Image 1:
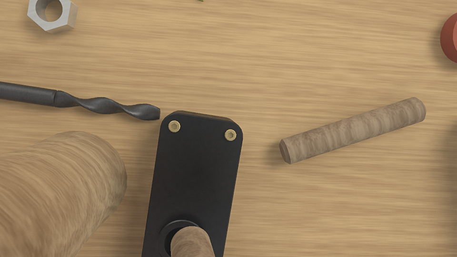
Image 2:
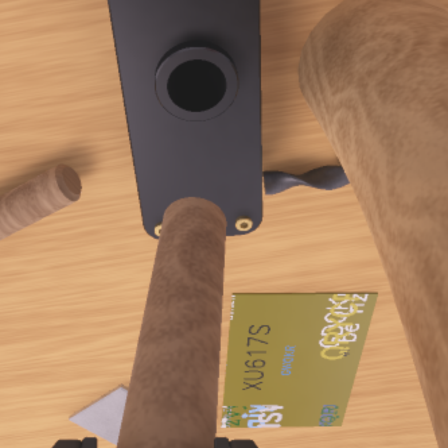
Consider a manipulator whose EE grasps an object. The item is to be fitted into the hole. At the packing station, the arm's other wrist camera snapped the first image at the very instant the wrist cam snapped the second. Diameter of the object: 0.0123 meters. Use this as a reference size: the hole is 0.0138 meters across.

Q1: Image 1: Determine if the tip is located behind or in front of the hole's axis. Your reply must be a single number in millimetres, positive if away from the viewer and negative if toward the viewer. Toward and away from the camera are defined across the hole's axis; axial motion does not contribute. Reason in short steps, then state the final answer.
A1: Image 1: tip at (190, 242), hole at (181, 243)
Image 2: tip at (195, 216), hole at (196, 86)
Let g be the gap along the axis, d the offset away from image 1's camera, and s the offset to the right in image 1
s ≈ 3.0 mm
In image 1 it looks -0.6 mm out along the axis: 0.42 g + 0.91 d - 0.02 s = -0.6
In image 2 it looks 25.4 mm out along the axis: 0.48 g - 0.88 d + 0.03 s = 25.4
Solving: g = 28.0 mm, d = -13.5 mm
Answer: -13.5

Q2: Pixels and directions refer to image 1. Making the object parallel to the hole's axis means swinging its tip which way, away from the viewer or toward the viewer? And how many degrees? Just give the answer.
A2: 2° away

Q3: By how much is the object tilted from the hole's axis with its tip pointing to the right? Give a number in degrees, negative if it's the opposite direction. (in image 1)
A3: -7

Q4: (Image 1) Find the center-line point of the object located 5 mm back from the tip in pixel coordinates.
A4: (191, 250)

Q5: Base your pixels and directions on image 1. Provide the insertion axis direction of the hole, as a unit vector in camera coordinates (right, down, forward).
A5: [-0.09, -0.10, 0.99]

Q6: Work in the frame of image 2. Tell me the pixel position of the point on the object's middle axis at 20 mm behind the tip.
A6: (184, 301)

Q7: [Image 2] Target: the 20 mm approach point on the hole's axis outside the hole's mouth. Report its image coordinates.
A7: (200, 135)

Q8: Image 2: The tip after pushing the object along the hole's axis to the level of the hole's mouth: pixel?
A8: (190, 136)

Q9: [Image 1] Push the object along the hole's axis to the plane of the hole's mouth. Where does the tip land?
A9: (192, 211)

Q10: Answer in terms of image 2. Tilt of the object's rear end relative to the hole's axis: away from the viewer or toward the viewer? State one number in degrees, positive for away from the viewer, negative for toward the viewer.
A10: -1

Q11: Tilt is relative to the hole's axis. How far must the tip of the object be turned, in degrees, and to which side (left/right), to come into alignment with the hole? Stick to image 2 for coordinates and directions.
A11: 7 degrees, left

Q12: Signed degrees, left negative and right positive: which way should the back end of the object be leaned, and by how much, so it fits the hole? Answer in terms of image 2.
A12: +7°
